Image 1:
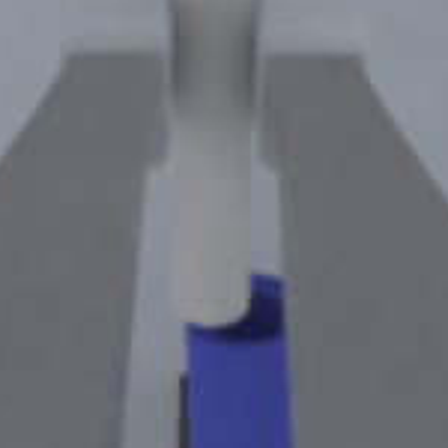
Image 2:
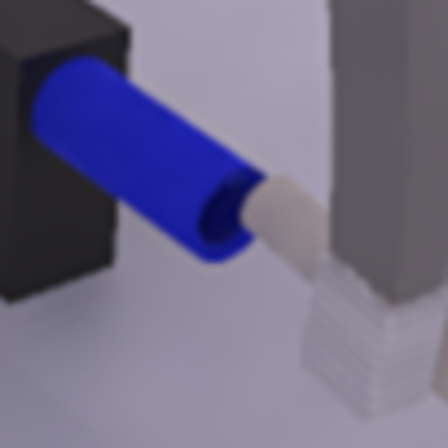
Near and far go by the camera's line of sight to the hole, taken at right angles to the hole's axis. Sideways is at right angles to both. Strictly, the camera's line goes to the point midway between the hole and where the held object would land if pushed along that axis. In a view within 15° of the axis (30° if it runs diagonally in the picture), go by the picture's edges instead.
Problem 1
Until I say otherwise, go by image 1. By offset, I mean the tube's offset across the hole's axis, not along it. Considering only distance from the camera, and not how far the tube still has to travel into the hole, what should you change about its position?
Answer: Move it farther from the camera
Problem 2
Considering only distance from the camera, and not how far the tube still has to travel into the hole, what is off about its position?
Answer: It is too close to the camera
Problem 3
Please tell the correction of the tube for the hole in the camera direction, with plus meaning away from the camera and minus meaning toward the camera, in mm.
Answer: +2 mm
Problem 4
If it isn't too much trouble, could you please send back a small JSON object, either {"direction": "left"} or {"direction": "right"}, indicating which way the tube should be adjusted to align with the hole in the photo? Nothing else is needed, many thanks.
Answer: {"direction": "right"}
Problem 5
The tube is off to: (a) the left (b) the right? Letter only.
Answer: a
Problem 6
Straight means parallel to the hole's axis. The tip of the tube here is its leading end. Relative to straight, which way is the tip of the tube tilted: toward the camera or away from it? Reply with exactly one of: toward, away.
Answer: toward
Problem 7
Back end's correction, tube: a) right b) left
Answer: b
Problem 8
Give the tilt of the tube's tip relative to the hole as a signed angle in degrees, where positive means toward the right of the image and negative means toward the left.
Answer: -2.4°
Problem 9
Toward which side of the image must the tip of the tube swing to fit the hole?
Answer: Right
